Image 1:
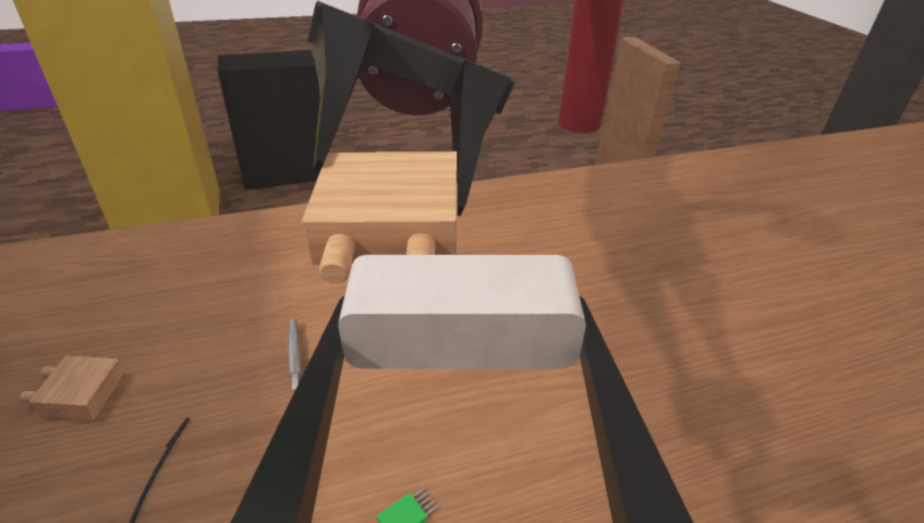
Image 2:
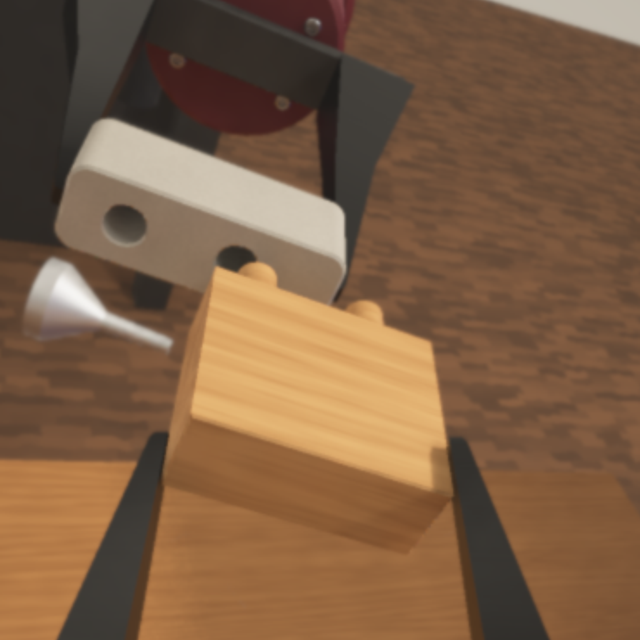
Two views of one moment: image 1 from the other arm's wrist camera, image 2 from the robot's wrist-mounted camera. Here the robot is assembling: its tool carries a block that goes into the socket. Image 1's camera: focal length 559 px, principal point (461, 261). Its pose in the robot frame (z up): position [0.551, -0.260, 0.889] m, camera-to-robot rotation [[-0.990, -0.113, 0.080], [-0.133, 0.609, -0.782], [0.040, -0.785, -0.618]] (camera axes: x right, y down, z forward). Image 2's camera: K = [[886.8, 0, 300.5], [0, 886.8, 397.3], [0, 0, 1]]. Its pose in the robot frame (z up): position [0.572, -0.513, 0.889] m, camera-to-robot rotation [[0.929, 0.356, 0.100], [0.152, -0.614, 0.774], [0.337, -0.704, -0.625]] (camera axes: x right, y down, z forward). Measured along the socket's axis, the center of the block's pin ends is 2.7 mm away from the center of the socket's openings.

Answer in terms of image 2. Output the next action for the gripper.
Shift the block 25.7 mm to the left and 5.7 mm nearer to the camera. Then slide it straight in.
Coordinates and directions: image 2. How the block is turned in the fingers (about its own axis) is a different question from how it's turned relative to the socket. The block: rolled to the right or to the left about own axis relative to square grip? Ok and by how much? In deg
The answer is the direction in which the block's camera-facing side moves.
22° right
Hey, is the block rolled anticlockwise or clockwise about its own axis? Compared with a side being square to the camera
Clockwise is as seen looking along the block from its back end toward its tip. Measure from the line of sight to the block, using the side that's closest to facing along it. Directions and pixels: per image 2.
Clockwise
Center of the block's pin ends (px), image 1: (376, 273)
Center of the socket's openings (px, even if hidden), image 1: (478, 281)
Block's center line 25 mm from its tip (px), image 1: (385, 218)
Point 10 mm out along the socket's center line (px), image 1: (477, 257)
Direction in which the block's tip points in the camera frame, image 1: [0.00, 0.63, -0.78]
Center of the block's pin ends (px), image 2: (310, 296)
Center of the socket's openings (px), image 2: (181, 245)
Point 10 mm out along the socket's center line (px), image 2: (174, 274)
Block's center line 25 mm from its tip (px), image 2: (309, 378)
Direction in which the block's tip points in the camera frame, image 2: [0.02, -0.65, 0.76]
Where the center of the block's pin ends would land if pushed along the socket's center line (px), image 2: (310, 289)
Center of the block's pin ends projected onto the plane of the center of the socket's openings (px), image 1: (374, 280)
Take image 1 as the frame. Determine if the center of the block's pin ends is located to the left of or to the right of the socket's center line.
Left
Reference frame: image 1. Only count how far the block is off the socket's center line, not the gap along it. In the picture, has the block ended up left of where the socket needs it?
Yes
